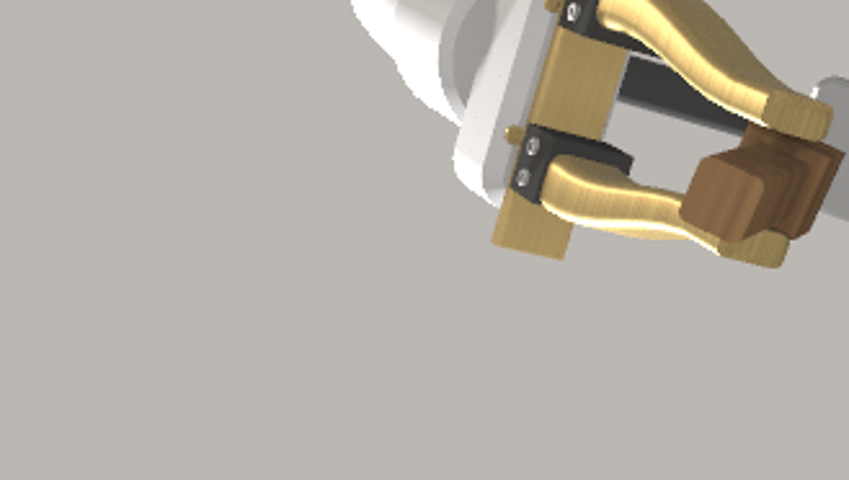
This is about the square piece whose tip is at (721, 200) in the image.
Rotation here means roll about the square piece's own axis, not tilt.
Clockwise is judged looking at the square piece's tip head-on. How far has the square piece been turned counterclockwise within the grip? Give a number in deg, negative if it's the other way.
-6.0
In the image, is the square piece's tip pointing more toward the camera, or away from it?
Toward
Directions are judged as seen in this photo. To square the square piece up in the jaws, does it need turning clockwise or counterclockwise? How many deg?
6.0 degrees counterclockwise
